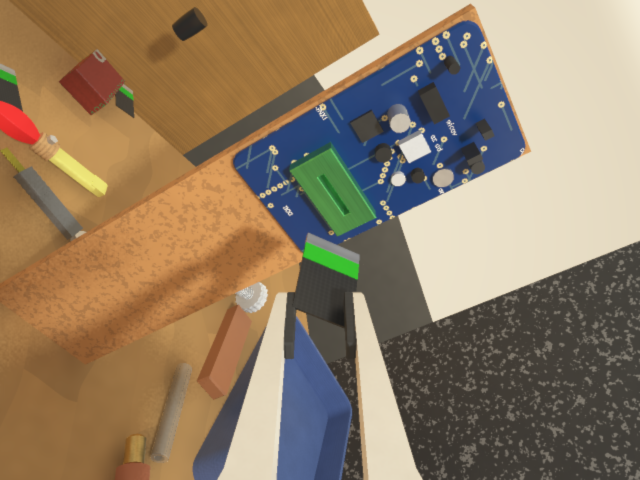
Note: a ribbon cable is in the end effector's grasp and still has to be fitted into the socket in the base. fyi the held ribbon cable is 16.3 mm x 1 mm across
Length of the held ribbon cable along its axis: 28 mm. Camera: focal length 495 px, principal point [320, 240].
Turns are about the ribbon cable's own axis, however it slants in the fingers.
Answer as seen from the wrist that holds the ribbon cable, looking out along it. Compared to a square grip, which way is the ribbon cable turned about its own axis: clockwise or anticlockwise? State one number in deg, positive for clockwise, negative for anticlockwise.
24.9
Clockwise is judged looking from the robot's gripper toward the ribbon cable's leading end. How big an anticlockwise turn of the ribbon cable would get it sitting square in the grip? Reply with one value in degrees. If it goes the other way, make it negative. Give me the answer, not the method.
24.9
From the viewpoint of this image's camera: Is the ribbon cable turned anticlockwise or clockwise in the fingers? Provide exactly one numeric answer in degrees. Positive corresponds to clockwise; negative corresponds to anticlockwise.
24.9
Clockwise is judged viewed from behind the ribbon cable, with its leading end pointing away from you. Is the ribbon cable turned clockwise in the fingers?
yes
